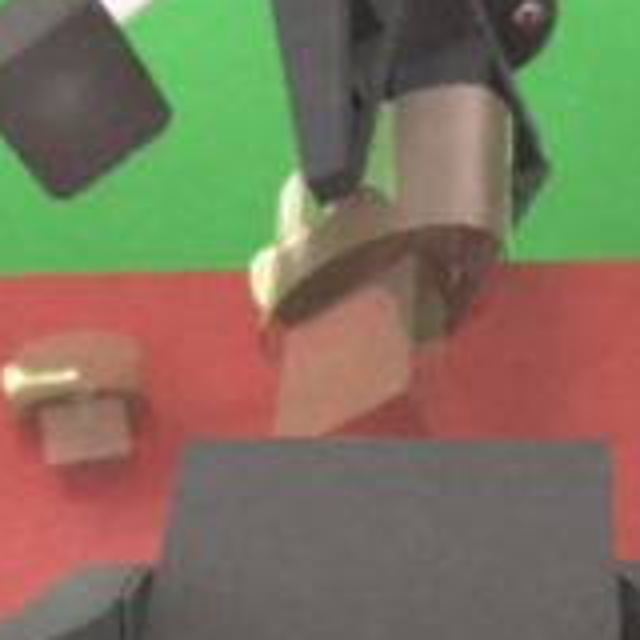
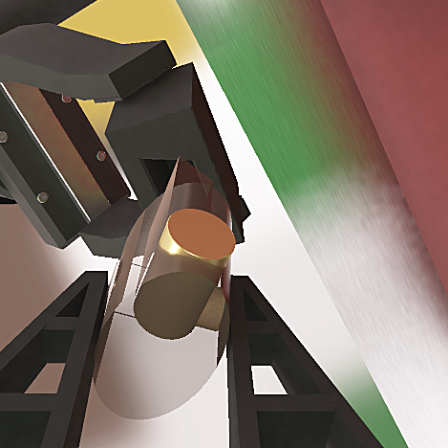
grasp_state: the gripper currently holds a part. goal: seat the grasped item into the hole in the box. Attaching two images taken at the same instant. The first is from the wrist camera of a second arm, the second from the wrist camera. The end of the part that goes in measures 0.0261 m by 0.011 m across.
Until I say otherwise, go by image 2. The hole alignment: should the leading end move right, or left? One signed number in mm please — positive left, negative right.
1
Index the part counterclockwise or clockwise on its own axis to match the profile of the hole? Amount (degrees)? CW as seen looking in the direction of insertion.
39° counterclockwise
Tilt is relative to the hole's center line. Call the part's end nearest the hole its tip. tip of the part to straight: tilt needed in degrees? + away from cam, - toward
+2°
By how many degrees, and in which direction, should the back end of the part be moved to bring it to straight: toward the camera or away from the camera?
2°, toward the camera
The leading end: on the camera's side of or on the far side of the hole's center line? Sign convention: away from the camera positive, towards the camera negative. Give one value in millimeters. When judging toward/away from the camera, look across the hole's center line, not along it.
-7
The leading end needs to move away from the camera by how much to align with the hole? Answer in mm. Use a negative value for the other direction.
7
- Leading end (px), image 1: (363, 443)
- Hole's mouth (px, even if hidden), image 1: (401, 502)
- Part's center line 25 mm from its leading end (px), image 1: (376, 305)
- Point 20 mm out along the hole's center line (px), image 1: (410, 386)
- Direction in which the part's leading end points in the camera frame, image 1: [-0.11, 0.86, -0.49]
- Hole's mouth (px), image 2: (181, 193)
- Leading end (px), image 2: (183, 197)
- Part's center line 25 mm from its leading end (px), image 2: (173, 259)
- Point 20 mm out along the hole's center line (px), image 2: (179, 235)
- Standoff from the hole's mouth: 12 mm
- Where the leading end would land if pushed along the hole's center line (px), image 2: (184, 174)
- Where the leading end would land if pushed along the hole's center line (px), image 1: (355, 516)
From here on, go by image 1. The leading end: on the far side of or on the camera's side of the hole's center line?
Far side
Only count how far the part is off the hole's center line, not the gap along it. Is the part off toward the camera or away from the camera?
away from the camera
